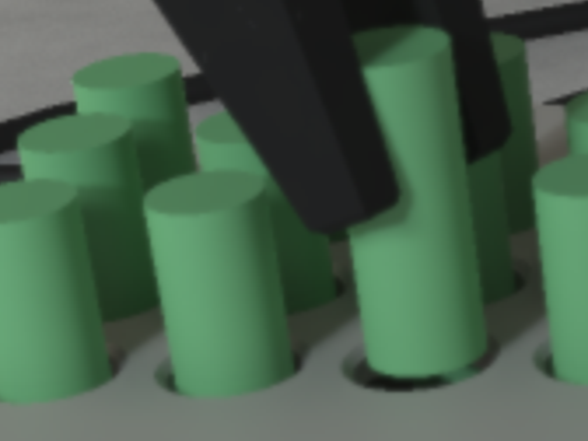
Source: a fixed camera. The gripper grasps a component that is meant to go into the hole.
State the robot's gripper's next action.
It's lined up and straight, so slide it straight in.
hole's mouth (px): (420, 357)
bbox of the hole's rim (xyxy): [351, 329, 490, 387]
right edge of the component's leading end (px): (487, 343)
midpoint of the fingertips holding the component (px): (416, 190)
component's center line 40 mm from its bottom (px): (386, 48)
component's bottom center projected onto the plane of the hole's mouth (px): (428, 359)
